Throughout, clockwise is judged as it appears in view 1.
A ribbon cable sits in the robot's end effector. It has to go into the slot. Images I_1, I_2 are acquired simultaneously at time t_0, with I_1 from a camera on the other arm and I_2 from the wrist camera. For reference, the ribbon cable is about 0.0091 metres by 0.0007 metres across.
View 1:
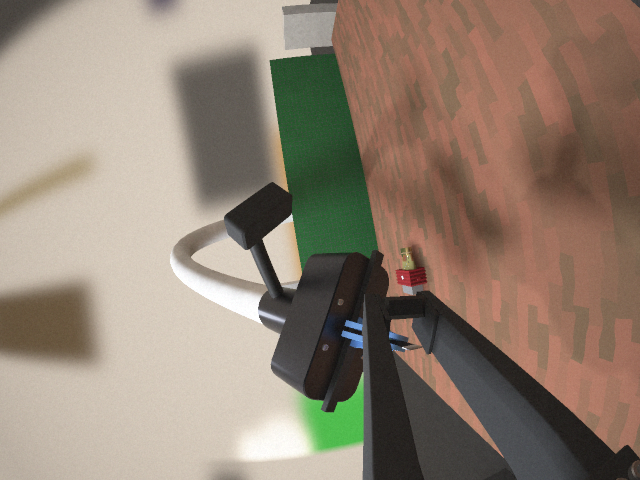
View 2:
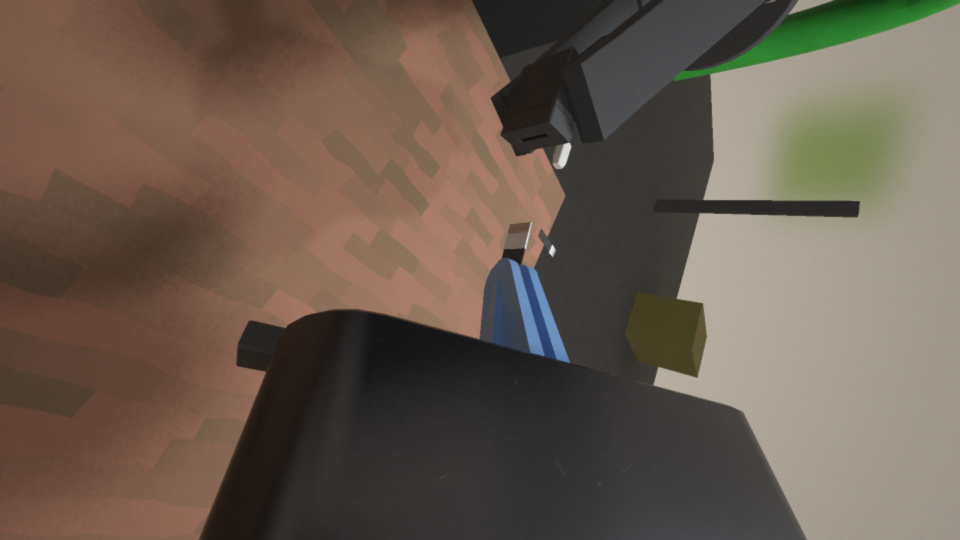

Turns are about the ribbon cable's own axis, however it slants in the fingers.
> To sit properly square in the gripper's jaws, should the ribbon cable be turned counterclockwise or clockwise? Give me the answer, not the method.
clockwise
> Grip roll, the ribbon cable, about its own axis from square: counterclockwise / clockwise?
counterclockwise
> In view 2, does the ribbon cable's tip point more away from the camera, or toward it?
away
